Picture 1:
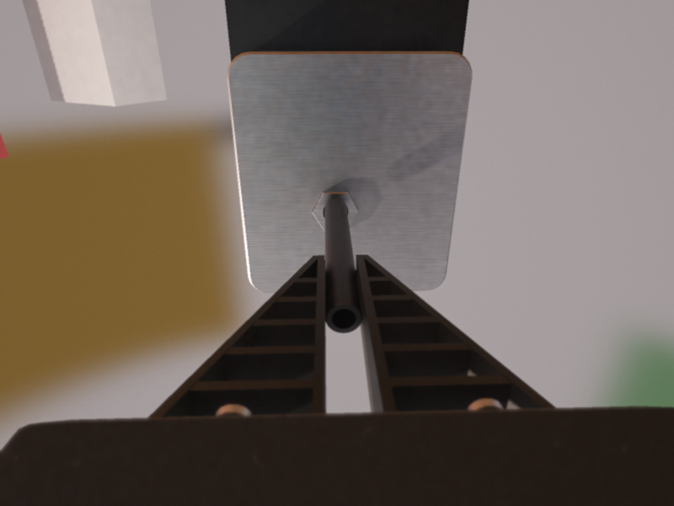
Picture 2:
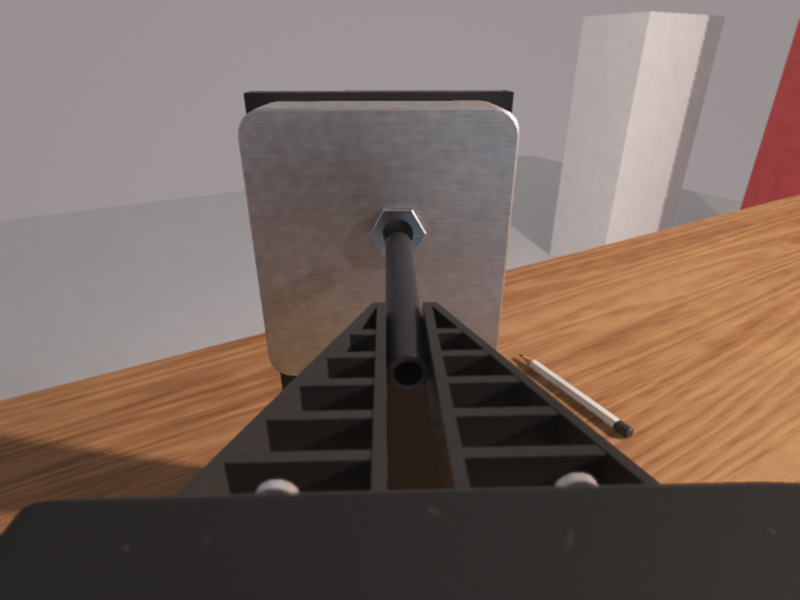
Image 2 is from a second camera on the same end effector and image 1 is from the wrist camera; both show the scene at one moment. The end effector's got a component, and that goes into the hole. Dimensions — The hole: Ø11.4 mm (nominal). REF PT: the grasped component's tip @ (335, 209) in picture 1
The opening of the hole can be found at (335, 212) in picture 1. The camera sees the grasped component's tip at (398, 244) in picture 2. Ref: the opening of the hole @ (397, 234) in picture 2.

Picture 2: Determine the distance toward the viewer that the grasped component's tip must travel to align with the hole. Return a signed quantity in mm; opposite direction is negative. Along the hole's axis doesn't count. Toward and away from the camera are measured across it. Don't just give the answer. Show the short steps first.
Picture 2: tip at (398, 244), hole at (397, 234)
Picture 1: tip at (335, 209), hole at (335, 212)
Let g be the gap along the axis, d the offset away from picture 2's camera, and s the offset to the right in picture 2
s ≈ -0.1 mm
In picture 2 it looks 3.7 mm out along the axis: 0.32 g + 0.95 d = 3.7
In picture 1 it looks -1.5 mm out along the axis: 0.36 g - 0.93 d = -1.5
Solving: g = 3.2 mm, d = 2.8 mm
=> 2.8
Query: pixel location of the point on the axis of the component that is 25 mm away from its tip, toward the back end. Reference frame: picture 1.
(337, 232)
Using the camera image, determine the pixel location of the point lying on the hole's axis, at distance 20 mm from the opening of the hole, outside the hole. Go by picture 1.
(337, 230)
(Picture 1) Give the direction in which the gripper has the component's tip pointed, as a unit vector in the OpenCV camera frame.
[-0.03, -0.44, 0.90]
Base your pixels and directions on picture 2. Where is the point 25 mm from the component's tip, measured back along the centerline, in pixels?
(400, 271)
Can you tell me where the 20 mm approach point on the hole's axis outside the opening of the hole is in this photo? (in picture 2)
(399, 254)
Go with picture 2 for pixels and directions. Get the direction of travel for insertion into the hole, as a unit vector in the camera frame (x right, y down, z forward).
[-0.03, -0.44, 0.90]
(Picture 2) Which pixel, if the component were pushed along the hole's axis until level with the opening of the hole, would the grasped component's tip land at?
(398, 241)
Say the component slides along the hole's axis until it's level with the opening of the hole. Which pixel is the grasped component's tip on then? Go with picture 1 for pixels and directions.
(335, 206)
